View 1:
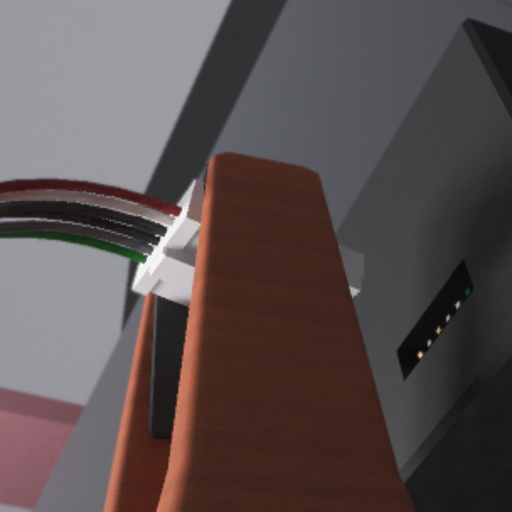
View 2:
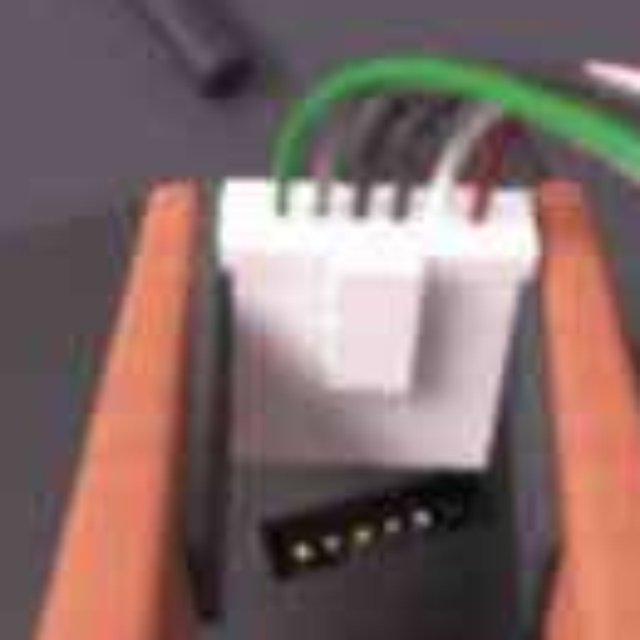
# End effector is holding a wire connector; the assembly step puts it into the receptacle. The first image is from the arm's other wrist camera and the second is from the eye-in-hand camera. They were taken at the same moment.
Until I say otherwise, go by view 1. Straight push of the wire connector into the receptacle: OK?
No. Swing the wire connector's tail end 7° down in the image, pivoting on its leading end. Turn it 17° counterclockwise, as seen from its tail end. Shift the wire connector 1.2 mm up in the image and 1.5 mm towards the camera. Then push it straight in.
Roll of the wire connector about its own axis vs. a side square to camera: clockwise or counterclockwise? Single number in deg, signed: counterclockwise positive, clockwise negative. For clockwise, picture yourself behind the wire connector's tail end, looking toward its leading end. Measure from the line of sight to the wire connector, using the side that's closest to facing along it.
33
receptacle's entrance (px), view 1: (432, 321)
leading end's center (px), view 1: (328, 303)
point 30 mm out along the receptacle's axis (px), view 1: (213, 263)
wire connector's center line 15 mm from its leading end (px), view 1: (220, 260)
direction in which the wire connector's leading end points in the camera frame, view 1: [0.91, 0.39, 0.16]
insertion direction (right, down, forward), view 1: [0.94, 0.28, 0.21]
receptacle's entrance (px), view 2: (378, 521)
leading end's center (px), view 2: (357, 436)
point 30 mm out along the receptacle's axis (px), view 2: (391, 308)
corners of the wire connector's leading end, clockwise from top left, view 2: (235, 404), (479, 411), (484, 469), (231, 462)
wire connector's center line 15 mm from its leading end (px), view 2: (370, 300)
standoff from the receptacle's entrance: 13.9 mm
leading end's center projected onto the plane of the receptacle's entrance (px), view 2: (354, 524)
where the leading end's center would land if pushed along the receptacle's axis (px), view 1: (425, 329)
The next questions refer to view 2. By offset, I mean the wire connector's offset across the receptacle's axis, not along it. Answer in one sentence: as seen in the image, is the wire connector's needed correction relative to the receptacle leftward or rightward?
Its needed correction is rightward.
